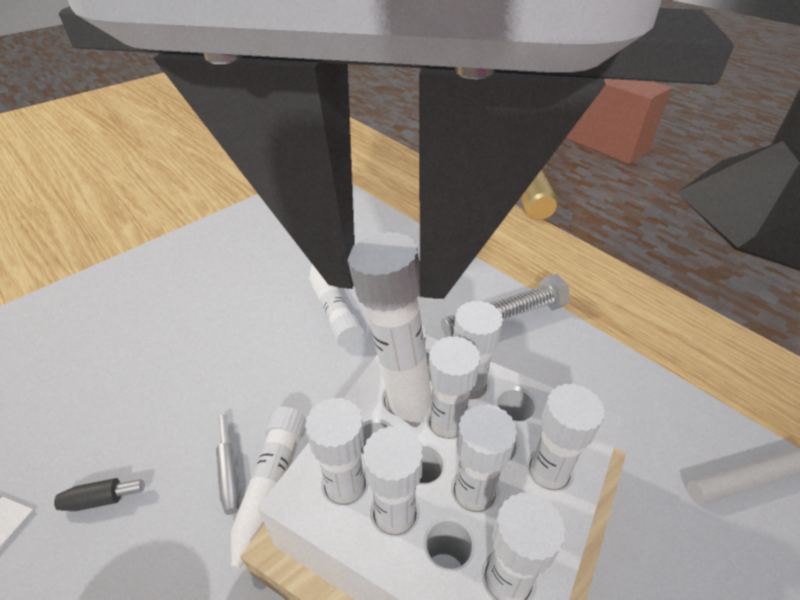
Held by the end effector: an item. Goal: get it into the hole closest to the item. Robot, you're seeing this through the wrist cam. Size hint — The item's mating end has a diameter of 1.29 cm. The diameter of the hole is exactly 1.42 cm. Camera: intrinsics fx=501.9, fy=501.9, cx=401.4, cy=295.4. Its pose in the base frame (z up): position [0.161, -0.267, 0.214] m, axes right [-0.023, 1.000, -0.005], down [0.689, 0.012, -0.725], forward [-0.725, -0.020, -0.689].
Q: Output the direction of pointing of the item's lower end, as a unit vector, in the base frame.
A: [0.03, 0.12, -0.99]
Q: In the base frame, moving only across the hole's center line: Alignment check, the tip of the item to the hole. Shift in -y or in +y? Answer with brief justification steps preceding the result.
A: Move right ≈ 3.1 mm, along [0.04, 1.00, 0.00]
Move away from the camera ≈ -0.6 mm, along [-1.00, 0.04, 0.00]
y: 3.1 × 1.0 + -0.6 × 0.04 = 3.1 mm
So: +y
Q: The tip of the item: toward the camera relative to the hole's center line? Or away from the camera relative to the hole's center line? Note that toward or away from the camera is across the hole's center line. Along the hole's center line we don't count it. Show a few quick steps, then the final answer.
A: Lower end at (415, 423), hole at (423, 462)
Gap along the axis ≈ 23.7 mm
Pushed straight in, it lands at (414, 460)
Its miss has a component of 1.6 px away from the camera
Scale that way ≈ 2.67 px/mm
Offset = 1.6 / 2.67 = 0.6 mm
So: Away
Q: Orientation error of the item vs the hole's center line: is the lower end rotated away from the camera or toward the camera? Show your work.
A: Lower end at (415, 423)
50 mm back along its center line: (393, 307)
If it were straight, that would be at (417, 311)
The difference has a component of 4.2 px away from the camera
At about 2.86 px/mm, that's 4.2 / 2.86 = 1.5 mm
Its rear end leans asin(1.5 / 50) = 2° that way, so its lower end points toward the camera
So: Toward
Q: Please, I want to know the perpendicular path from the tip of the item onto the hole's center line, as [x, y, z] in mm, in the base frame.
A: [0.7, 3.1, 0.0]
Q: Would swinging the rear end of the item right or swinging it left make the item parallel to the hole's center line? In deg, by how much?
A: 7° right
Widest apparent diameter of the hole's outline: 41 px
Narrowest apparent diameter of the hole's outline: 38 px
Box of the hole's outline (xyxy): [403, 444, 443, 482]
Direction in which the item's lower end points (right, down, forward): [0.13, 0.74, 0.66]
